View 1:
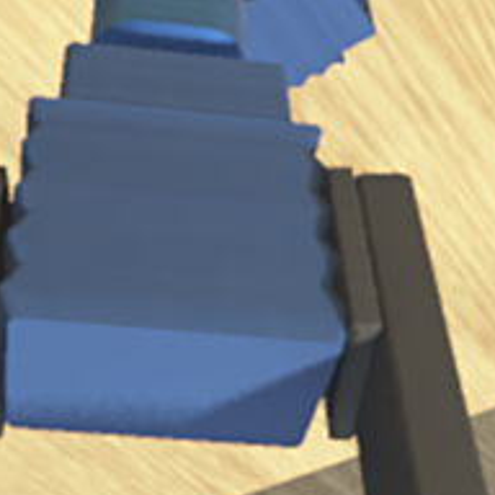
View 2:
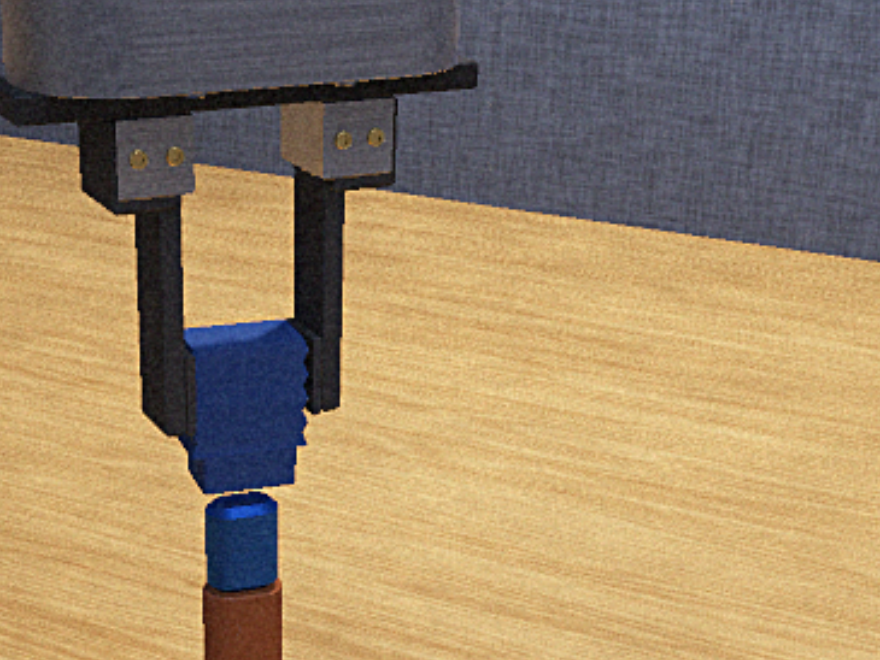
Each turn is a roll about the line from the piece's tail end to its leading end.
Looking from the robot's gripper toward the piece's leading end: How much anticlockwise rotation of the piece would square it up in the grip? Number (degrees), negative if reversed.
+7

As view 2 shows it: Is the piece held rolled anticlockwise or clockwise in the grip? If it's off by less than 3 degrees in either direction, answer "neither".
clockwise

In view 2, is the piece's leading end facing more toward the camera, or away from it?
away
